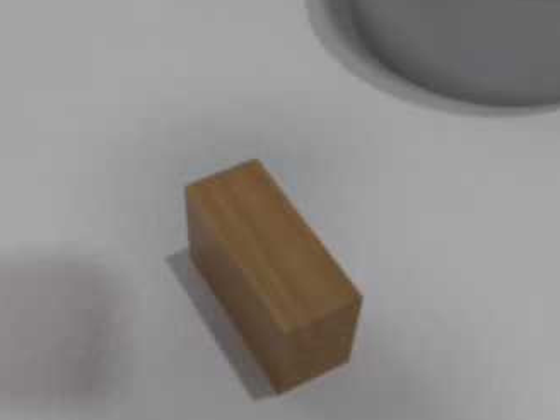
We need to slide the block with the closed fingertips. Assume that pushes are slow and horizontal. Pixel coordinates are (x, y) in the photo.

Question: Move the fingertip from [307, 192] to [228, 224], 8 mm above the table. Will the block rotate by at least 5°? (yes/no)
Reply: yes
